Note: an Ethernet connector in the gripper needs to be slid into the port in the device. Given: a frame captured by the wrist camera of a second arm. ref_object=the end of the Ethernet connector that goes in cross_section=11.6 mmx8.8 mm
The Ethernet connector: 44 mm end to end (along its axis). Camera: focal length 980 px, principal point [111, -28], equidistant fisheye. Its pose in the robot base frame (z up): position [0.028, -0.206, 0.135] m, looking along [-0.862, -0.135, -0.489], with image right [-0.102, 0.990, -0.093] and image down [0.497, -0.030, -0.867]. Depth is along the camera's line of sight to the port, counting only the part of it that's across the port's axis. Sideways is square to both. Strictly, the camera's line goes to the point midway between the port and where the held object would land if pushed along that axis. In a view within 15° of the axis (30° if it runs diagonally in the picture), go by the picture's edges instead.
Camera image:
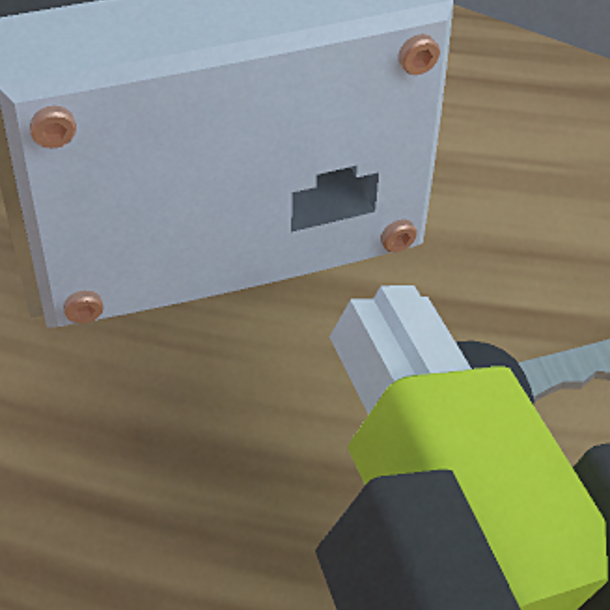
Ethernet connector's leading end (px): [378, 315]
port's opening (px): [335, 202]
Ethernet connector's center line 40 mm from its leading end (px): [526, 585]
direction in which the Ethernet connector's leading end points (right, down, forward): [-0.21, -0.47, 0.85]
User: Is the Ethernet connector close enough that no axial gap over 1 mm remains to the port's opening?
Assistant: no
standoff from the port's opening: 18 mm
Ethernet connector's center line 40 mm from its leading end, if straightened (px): [515, 588]
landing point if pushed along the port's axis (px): [329, 221]
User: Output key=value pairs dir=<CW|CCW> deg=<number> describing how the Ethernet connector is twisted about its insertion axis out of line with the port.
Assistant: dir=CW deg=21
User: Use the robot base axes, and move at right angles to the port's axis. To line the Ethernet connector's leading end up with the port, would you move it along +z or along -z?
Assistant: +z
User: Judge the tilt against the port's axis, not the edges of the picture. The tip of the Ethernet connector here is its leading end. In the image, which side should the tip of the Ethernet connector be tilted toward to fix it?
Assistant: Right
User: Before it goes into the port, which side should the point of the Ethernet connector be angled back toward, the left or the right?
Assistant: It should be angled back toward the right.
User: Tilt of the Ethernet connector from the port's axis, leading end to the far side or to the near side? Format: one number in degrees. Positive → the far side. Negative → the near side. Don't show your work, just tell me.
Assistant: -1
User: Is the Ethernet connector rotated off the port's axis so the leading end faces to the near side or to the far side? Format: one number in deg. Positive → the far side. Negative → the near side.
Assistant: -1
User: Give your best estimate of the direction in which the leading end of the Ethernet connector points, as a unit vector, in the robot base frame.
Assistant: [-0.95, -0.31, 0.01]
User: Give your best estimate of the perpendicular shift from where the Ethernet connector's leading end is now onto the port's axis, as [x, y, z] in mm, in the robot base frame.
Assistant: [-0.2, 0.6, 3.3]
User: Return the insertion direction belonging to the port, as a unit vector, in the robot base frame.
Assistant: [-0.96, -0.28, 0.00]
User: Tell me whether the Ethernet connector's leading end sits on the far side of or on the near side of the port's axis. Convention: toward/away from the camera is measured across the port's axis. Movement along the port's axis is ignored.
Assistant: far side
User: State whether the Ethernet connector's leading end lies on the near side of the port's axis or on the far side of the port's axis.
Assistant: far side
